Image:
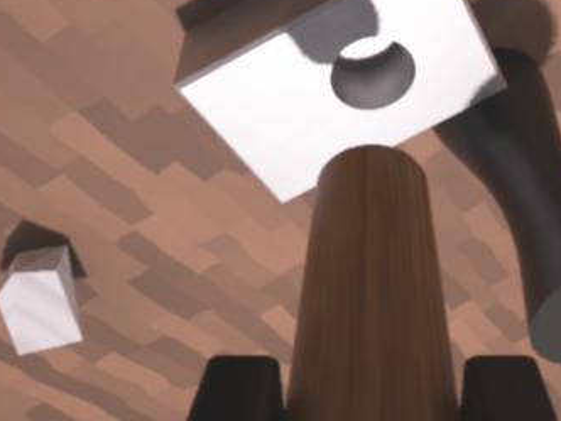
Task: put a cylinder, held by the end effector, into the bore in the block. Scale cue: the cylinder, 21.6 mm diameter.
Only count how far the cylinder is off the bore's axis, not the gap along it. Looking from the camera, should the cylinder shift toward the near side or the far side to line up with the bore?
Far side

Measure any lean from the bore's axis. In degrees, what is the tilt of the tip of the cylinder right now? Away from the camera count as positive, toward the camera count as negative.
+7.8°

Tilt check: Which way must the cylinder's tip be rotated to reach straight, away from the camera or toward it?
The tip must be rotated 7.8° toward the camera.

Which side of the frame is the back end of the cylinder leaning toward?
Left

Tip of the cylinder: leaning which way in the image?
Right

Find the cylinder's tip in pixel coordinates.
(372, 190)

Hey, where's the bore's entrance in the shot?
(373, 75)

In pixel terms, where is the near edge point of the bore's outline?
(364, 39)

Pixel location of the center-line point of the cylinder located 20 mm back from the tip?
(372, 278)

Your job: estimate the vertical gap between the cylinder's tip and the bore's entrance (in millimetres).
40

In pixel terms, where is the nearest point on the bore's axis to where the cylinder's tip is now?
(410, 192)

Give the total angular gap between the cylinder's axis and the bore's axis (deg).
11.7
